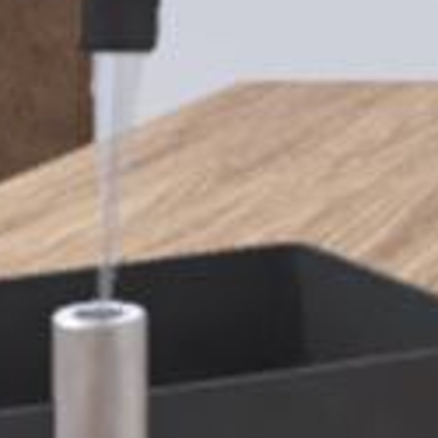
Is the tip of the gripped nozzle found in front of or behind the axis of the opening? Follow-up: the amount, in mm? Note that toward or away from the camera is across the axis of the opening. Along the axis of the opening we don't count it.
Unclear from this view: somewhere between 8.0 mm in front and 3.0 mm behind. A closer look or another angle would help.
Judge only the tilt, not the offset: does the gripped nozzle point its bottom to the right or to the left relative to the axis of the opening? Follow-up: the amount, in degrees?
Left, 3.6°
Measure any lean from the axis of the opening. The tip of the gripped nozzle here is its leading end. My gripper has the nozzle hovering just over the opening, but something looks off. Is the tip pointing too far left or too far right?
Too far left.
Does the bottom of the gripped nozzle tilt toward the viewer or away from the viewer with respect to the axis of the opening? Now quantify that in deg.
Toward, 8.5°
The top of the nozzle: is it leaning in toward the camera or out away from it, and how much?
Out away from the camera, 8.5 degrees
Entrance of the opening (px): (99, 313)
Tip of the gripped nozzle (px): (105, 302)
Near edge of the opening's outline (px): (99, 320)
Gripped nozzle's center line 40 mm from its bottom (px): (118, 38)
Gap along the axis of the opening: 1.8 mm
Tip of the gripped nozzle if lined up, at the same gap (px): (98, 302)
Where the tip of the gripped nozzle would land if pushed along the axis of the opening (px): (105, 313)
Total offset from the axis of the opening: 1.0 mm
